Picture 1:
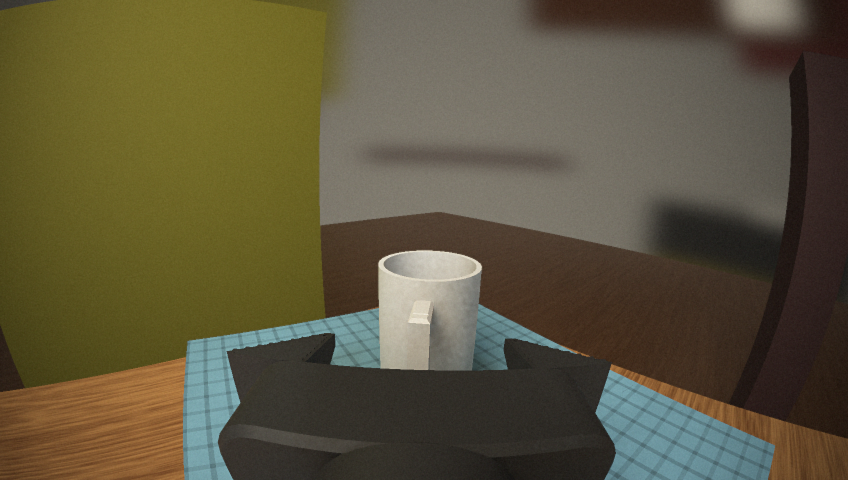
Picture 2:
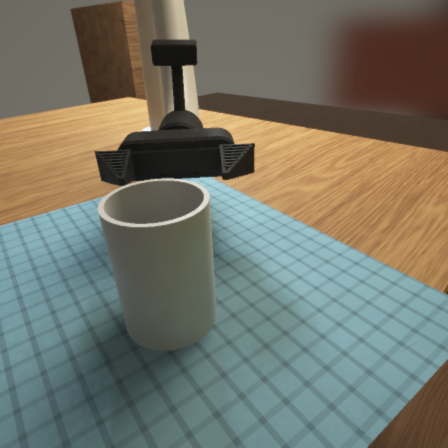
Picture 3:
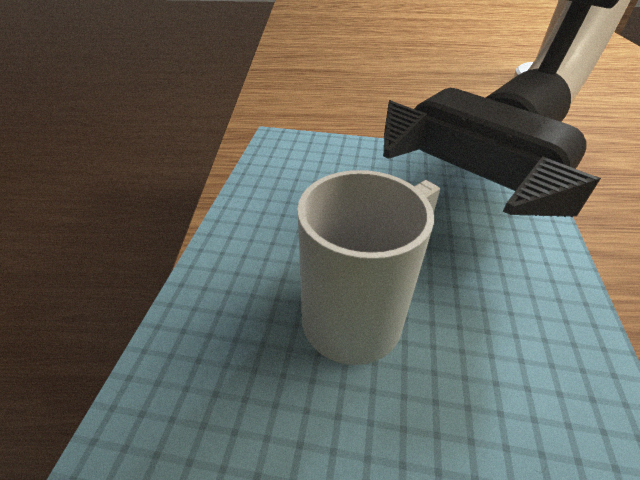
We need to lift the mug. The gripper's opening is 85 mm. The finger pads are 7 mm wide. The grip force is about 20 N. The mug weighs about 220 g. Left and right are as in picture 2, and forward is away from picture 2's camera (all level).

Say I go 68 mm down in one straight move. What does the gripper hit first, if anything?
The table
